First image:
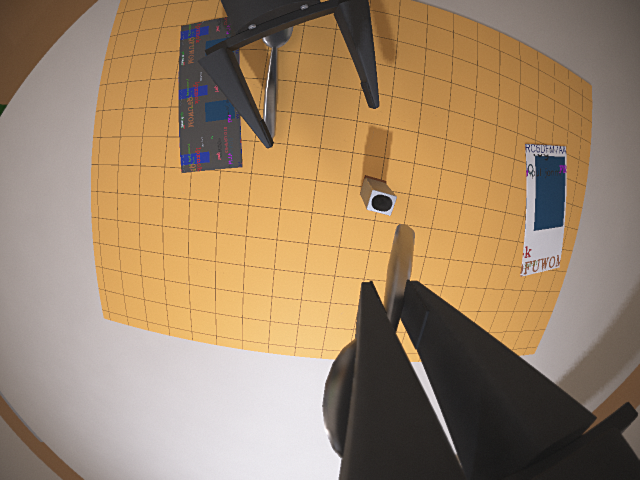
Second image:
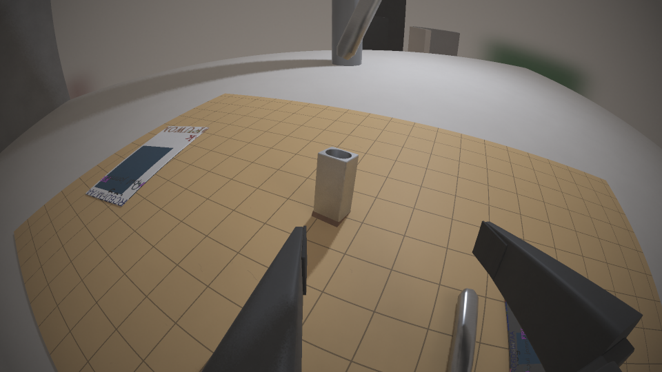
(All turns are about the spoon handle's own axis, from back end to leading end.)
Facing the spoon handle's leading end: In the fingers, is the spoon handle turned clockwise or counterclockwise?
Counterclockwise

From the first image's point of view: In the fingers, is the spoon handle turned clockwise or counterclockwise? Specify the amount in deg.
25 deg clockwise

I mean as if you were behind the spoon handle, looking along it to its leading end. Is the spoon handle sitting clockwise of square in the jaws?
Yes
